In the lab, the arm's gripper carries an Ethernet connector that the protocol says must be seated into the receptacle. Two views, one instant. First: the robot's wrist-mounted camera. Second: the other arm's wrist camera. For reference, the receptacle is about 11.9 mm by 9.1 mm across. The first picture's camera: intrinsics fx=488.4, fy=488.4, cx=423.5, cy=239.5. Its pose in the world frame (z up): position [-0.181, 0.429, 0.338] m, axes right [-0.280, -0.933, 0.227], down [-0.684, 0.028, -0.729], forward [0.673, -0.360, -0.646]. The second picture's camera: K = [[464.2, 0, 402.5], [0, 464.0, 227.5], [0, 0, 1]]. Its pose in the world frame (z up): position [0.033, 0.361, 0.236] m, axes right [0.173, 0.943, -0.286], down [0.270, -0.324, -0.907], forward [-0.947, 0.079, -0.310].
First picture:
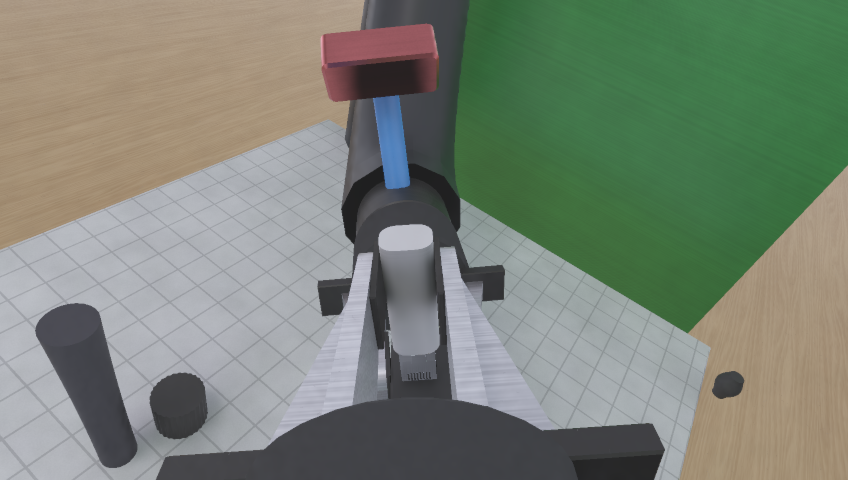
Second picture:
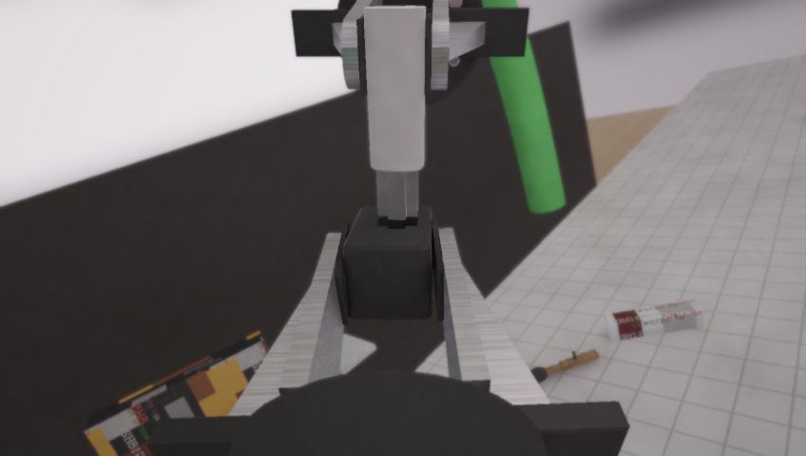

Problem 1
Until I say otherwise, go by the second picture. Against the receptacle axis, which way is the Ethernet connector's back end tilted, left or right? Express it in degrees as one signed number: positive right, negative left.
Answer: 1

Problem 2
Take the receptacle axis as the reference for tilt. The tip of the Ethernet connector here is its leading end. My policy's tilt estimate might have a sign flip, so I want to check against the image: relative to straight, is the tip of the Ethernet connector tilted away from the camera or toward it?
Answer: The tip is tilted away from the camera.

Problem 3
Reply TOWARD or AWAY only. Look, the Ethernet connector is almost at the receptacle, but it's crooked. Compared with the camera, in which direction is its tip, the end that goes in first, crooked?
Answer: AWAY

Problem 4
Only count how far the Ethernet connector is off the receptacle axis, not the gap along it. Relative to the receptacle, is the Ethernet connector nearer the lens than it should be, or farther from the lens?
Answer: Farther

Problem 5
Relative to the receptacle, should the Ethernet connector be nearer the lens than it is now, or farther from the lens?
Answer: Nearer

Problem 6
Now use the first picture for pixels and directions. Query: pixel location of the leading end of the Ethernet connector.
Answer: [419, 372]

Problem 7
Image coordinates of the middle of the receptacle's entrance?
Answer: [419, 369]

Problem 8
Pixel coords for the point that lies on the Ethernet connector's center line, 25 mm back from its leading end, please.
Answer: [413, 318]

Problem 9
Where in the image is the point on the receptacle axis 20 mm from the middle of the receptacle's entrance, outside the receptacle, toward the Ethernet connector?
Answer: [417, 333]

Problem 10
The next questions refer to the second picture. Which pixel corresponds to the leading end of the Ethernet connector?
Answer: [398, 212]

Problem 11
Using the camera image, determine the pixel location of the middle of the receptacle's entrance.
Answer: [397, 222]

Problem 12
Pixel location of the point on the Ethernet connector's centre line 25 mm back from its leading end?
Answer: [397, 130]

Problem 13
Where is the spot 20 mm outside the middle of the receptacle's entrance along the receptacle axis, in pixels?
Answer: [395, 155]

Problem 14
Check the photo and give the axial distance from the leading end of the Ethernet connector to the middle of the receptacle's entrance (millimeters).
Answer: 2

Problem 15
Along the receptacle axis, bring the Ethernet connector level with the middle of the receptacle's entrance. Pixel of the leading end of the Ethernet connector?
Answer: [398, 218]

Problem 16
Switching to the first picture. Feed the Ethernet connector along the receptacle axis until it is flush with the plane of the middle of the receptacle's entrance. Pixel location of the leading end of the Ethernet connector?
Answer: [419, 376]

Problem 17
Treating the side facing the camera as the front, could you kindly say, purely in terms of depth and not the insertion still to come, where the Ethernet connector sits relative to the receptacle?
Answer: In front of it

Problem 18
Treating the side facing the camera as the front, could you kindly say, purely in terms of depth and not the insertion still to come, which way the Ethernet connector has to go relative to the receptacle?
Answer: Toward the back
